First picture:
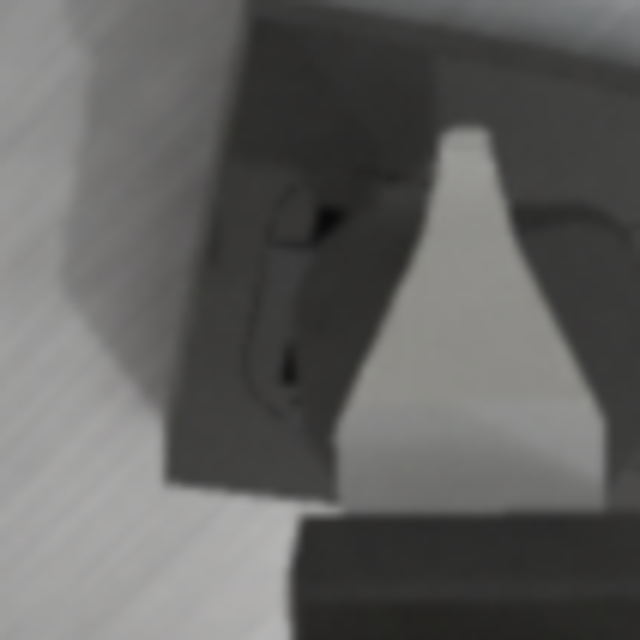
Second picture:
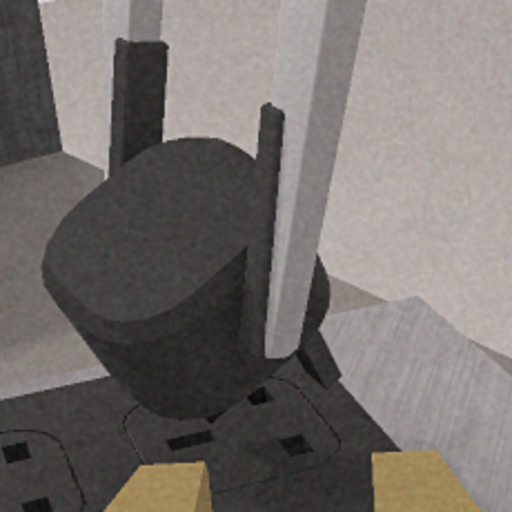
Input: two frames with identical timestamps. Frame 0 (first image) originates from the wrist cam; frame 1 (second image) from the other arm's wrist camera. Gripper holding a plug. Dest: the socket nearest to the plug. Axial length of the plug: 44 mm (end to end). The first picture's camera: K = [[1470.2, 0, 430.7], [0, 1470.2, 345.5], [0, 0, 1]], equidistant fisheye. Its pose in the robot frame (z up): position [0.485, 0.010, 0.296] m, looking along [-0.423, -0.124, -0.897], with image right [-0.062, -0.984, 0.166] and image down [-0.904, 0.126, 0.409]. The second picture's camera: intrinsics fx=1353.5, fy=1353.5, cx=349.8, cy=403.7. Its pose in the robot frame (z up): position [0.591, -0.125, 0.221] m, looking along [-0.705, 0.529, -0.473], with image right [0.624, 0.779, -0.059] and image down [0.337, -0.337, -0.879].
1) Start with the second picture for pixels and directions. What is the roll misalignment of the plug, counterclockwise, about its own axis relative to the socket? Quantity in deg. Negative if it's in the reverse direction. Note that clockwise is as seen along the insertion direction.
14
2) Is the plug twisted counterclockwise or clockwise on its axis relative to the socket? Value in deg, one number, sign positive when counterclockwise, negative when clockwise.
14
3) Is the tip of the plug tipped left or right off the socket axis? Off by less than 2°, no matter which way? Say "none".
right
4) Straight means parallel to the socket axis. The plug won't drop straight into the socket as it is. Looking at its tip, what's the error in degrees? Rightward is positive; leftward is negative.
+17°
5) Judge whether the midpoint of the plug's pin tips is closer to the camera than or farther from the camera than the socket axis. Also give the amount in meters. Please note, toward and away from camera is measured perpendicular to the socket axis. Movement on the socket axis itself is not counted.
0.0014 m farther
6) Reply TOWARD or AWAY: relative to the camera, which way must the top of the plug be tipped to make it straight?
AWAY
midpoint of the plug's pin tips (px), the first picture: (346, 328)
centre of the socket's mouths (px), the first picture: (375, 307)
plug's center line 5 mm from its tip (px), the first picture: (366, 332)
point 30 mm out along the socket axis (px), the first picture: (405, 396)
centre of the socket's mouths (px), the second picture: (229, 431)
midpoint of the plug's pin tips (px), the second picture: (251, 379)
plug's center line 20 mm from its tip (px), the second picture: (212, 315)
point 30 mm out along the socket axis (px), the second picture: (212, 284)
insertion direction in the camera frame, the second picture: [0.06, 0.88, 0.47]
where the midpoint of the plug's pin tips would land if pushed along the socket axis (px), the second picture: (256, 424)
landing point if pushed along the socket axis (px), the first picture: (339, 302)
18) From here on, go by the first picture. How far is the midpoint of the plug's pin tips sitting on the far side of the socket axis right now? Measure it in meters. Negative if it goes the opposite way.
-0.0025
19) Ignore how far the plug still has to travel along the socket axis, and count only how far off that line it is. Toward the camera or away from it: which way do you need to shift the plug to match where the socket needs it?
Away
